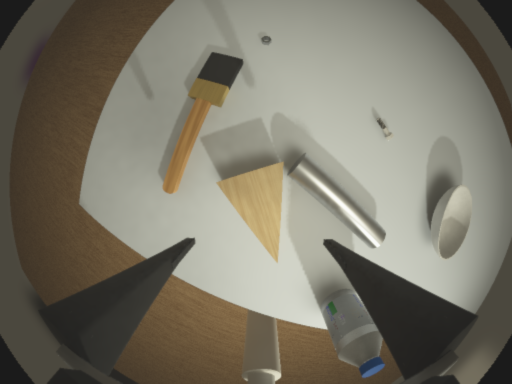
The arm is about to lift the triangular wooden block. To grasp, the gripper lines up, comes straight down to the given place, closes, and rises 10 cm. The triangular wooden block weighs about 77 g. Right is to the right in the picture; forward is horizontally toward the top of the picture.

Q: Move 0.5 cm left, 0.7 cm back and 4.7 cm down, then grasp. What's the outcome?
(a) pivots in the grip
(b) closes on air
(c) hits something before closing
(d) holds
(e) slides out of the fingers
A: b

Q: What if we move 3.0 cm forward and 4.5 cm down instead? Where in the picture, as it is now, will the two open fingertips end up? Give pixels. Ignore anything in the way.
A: [207, 197] and [311, 197]

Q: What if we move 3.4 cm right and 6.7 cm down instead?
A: [243, 219] and [331, 218]
